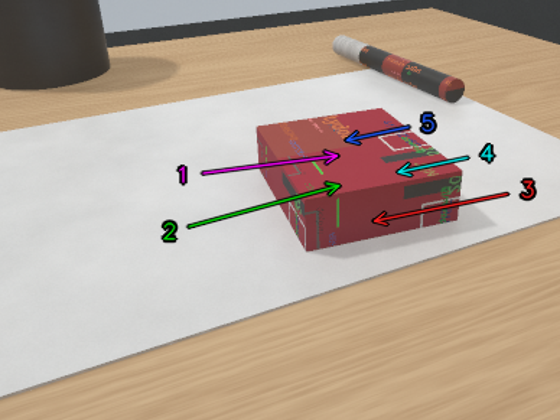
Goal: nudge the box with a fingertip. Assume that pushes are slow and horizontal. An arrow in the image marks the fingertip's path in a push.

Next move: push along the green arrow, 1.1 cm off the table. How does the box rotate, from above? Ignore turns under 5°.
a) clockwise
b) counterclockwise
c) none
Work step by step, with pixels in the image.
The push goes from (188, 226) to (338, 185).
In the image, it goes mostly right.
The center of mass is at (349, 169).
The push's line passes below the center of mass.
Pushing right, below the center of mass, turns it counterclockwise.
Answer: b
